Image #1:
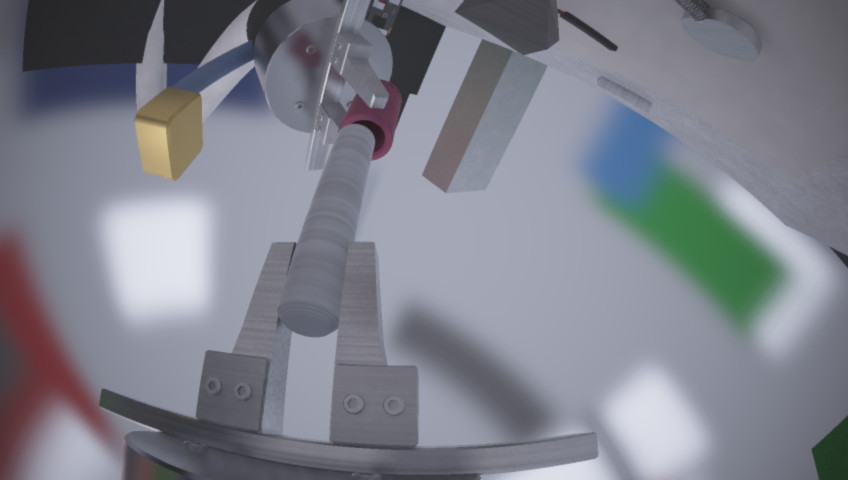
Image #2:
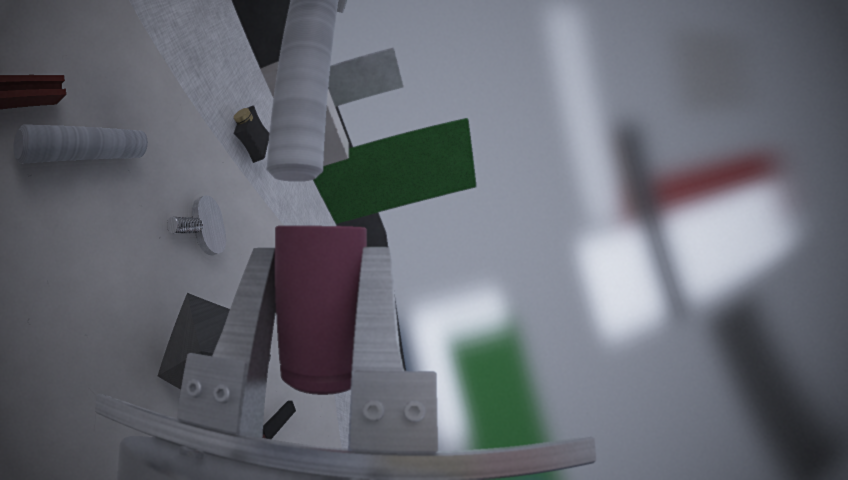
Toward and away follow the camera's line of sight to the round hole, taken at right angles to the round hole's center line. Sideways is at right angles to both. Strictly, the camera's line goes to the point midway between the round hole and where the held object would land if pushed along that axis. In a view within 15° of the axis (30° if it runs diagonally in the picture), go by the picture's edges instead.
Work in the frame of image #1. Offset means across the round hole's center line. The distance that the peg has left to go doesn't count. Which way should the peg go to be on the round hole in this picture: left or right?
right

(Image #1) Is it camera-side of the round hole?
Yes.

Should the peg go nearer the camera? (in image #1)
No

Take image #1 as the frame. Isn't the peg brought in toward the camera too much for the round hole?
Yes

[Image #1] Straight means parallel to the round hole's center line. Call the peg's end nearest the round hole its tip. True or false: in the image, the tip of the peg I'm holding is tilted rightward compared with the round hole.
False

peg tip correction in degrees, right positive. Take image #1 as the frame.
2

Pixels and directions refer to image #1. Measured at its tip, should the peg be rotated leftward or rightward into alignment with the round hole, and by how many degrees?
Rightward, 2°
